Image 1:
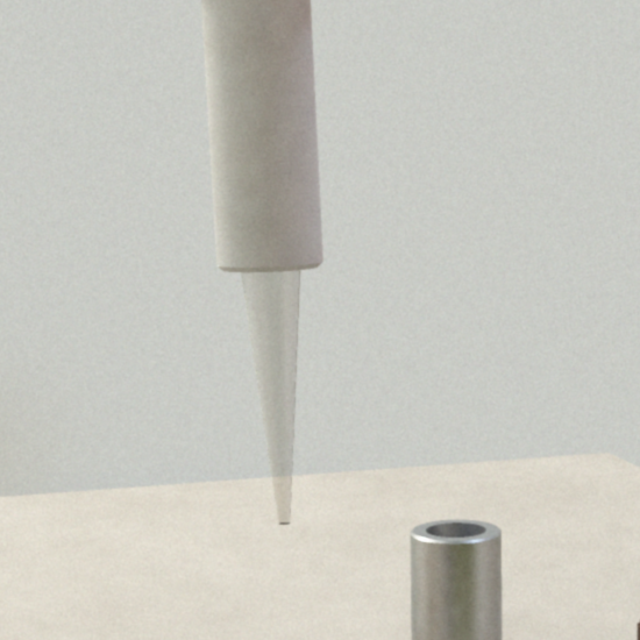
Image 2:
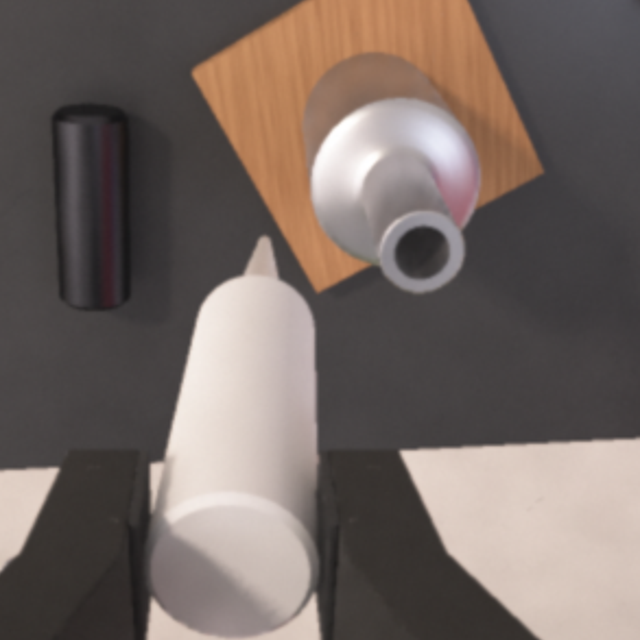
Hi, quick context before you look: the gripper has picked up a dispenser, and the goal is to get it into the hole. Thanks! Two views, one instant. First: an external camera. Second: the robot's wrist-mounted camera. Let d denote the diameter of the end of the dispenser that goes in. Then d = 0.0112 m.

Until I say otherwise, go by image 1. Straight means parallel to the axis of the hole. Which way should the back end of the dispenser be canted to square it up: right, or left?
It should be canted right.

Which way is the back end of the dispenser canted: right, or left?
It's canted left.

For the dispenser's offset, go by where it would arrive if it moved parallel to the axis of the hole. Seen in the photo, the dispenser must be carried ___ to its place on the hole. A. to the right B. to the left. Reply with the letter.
A

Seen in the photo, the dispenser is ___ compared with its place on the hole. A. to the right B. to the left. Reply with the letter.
B

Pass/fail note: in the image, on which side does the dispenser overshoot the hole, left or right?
Left
